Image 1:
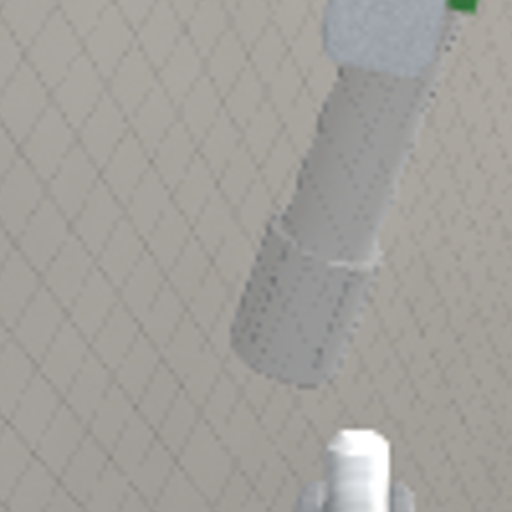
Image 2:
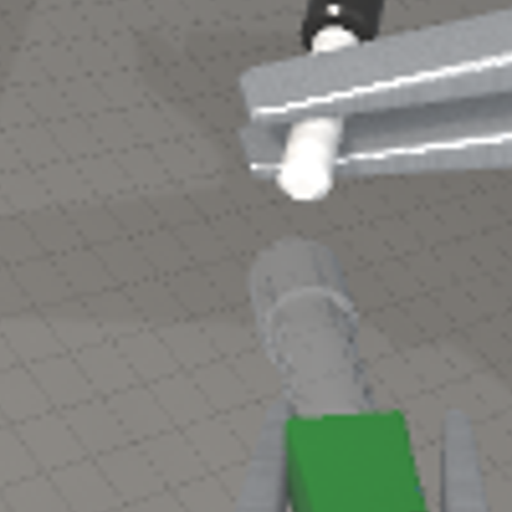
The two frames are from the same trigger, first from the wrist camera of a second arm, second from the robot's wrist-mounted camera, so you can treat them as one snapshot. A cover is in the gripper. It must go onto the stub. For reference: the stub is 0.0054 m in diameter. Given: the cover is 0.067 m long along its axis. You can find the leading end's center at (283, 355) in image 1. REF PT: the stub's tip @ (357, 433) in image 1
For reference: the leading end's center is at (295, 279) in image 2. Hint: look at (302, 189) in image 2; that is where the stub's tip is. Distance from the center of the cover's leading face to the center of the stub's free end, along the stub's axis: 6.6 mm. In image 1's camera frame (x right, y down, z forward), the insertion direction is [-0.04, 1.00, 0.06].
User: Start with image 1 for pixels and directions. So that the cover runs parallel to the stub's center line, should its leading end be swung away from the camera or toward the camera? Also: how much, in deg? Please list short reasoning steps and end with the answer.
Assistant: If it were straight, the cover would be seen about 78° from end-on
It's seen about 62° from end-on
Its tail end leans 78 - 62 = 16° toward the camera, so its leading end points away from the camera
Answer: toward, 16°

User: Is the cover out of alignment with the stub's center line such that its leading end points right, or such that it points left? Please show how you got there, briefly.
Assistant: Leading end at (283, 355)
20 mm back along its center line: (361, 147)
If it were straight, that would be at (291, 118)
The difference has a component of 71.3 px right
At about 12.27 px/mm, that's 71.3 / 12.27 = 5.8 mm
Its tail end leans asin(5.8 / 20) = 17° that way, so its leading end points left
Answer: left

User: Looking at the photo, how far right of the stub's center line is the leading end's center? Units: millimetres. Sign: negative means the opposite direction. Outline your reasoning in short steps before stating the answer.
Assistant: Leading end at (283, 355), stub at (357, 433)
Gap along the axis ≈ 6.6 mm
Pushed straight on, it lands at (280, 431)
Its miss has a component of 77.1 px left
Scale that way ≈ 11.8 px/mm
Offset = 77.1 / 11.8 = 6.5 mm
Answer: -6.5
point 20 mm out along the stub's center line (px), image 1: (366, 200)
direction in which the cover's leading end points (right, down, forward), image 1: [-0.33, 0.89, 0.32]
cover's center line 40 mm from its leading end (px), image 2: (353, 484)
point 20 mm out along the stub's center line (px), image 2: (270, 323)
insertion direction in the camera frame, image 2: [0.13, -0.57, 0.81]
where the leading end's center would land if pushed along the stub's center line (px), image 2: (304, 236)

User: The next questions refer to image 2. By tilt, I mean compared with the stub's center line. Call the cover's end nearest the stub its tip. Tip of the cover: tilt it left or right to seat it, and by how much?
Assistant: Right by 12°

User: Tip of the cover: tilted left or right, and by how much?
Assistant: Left by 12°

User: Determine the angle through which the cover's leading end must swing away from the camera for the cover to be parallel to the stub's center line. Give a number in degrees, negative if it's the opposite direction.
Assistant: -20

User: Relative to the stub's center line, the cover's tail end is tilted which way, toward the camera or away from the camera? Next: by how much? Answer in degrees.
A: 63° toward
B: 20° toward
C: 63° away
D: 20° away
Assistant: B
